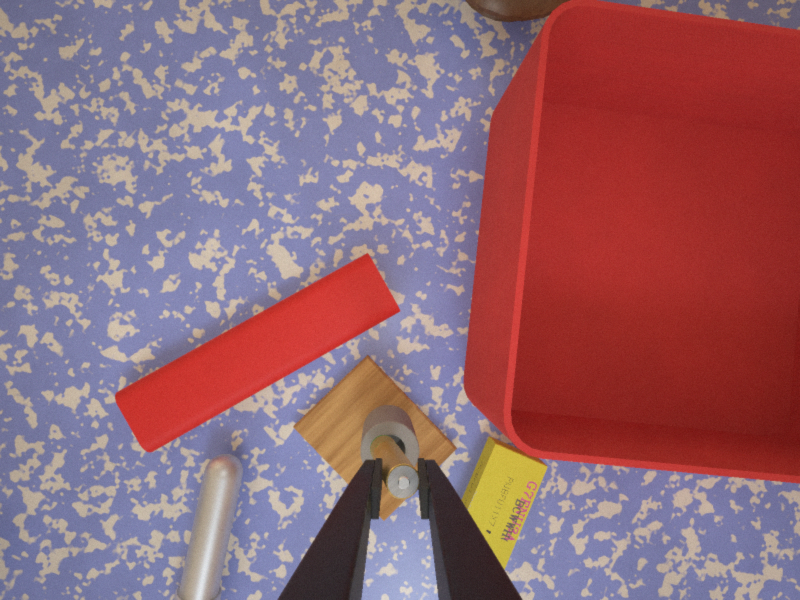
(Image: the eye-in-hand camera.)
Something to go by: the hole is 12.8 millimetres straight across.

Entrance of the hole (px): [389, 451]
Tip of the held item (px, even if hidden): [382, 448]
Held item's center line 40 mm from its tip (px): [400, 477]
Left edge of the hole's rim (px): [374, 452]
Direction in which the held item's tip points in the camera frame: [-0.18, 0.09, 0.98]
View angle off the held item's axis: 15.1 degrees
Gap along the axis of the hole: 0.36 cm
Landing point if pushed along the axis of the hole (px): [382, 445]
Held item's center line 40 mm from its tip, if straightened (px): [384, 487]
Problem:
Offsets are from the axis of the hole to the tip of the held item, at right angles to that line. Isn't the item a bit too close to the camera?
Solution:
Yes
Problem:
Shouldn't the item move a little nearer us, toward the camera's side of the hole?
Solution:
No
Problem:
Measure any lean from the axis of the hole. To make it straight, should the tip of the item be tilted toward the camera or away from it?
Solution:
The tip should be tilted 3.2° toward the camera.
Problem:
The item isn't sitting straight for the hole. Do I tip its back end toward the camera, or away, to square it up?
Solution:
Away
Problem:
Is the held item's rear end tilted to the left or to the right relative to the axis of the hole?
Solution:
Right
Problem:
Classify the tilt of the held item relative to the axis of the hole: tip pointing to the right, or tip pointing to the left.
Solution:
Left
